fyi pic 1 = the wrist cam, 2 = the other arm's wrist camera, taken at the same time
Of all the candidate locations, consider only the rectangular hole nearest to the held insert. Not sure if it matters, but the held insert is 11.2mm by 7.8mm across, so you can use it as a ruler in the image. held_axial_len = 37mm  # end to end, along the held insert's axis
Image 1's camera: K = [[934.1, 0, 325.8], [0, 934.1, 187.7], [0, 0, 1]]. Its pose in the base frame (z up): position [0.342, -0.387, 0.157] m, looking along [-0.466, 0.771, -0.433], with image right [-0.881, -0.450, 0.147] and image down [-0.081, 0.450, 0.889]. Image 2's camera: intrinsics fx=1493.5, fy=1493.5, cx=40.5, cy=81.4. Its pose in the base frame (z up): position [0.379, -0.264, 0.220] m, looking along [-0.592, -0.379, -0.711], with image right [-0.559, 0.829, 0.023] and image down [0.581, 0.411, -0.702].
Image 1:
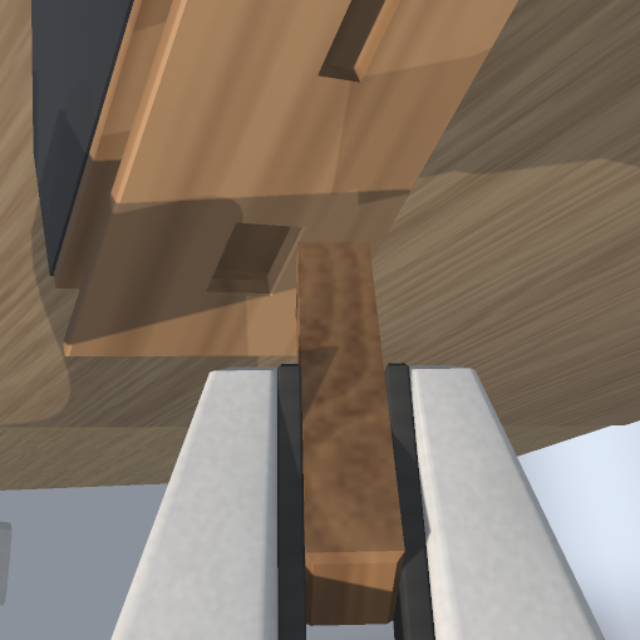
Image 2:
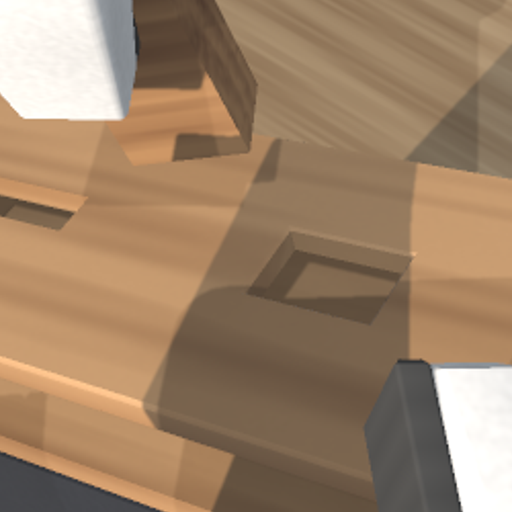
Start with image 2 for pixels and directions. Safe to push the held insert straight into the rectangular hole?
No. Swing the held insert's tail end 9 degrees right and 13 degrees away from the camera, pivoting on its leading end. Turn it 20 degrees clockwise, as seen from its tail end. Shift the held insert 8.1 mm right and 8.5 mm towards the camera. Then guide it straight in.
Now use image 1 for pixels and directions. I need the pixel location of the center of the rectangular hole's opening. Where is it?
(254, 261)
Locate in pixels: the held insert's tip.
(331, 274)
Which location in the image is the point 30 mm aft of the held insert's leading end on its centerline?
(346, 515)
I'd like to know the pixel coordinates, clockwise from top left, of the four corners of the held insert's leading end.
(303, 241), (362, 241), (357, 305), (301, 305)
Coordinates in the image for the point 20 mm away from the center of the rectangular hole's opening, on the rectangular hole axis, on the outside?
(297, 389)
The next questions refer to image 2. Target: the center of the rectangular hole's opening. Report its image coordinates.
(327, 273)
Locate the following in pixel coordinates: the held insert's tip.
(197, 129)
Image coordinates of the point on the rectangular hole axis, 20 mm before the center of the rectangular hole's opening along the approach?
(286, 98)
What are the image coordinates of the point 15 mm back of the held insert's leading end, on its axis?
(138, 24)
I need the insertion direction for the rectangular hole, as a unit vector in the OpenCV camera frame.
[0.28, 0.80, 0.53]
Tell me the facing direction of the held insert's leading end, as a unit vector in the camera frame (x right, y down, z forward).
[0.41, 0.61, 0.68]
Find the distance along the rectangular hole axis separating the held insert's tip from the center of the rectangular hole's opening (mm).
13.1 mm
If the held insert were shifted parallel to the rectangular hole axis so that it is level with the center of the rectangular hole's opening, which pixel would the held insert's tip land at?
(227, 235)
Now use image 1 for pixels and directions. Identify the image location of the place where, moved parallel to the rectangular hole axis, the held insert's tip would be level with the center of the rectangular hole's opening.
(298, 196)
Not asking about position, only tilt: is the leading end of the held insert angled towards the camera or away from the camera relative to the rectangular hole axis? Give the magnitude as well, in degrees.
Away, 8 degrees
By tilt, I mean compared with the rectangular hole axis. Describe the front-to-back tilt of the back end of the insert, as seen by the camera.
Leaning toward the camera
